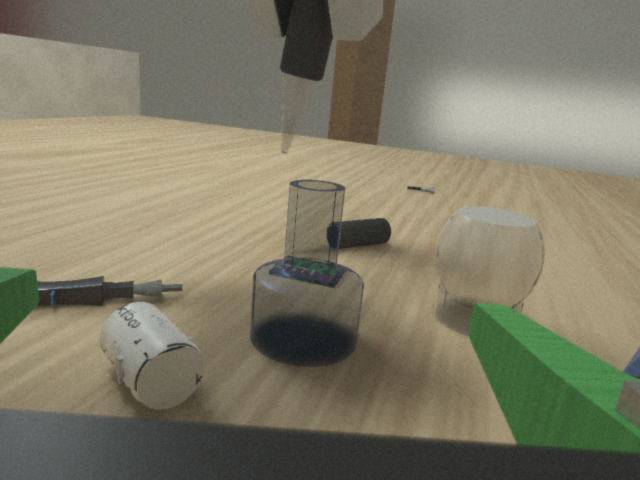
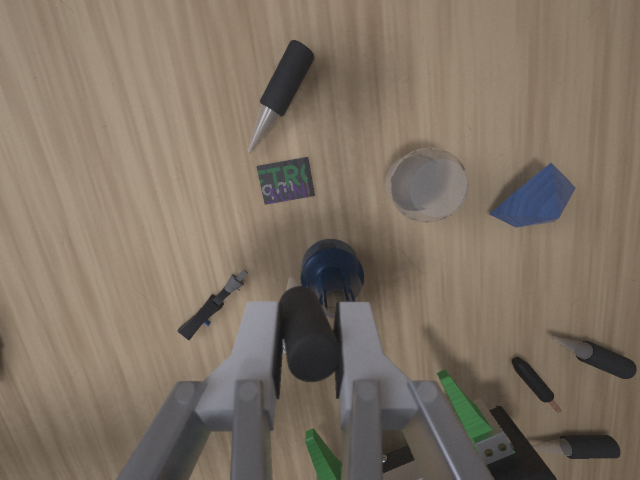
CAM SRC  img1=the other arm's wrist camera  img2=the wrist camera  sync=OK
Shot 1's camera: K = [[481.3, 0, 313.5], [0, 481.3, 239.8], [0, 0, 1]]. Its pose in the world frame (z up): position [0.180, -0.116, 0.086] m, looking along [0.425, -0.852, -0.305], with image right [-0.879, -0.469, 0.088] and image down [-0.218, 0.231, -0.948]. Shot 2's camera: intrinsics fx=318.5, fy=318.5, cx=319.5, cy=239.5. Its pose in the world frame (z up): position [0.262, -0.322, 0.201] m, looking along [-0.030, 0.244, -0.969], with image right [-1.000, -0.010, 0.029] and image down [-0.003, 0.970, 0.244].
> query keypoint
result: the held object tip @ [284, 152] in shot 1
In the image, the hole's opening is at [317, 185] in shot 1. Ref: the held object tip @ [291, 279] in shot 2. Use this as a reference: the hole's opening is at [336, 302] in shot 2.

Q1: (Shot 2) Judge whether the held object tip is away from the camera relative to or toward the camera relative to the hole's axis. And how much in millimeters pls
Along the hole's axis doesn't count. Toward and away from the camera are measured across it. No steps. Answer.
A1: Toward, 15.5 mm
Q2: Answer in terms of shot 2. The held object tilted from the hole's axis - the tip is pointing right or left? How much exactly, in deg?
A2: Left, 9.4 degrees
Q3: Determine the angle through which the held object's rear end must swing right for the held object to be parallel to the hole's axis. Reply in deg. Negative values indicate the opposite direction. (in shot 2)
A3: -9.4
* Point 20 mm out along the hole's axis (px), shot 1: [323, 121]
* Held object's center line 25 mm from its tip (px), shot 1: [299, 82]
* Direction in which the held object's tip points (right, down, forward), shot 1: [-0.23, 0.90, 0.36]
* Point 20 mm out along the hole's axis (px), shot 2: [340, 322]
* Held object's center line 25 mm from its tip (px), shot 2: [297, 301]
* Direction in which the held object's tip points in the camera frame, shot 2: [-0.19, -0.23, 0.95]
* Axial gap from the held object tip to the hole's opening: 6.3 mm
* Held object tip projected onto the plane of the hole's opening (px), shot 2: [291, 274]
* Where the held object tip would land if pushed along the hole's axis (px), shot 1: [282, 169]
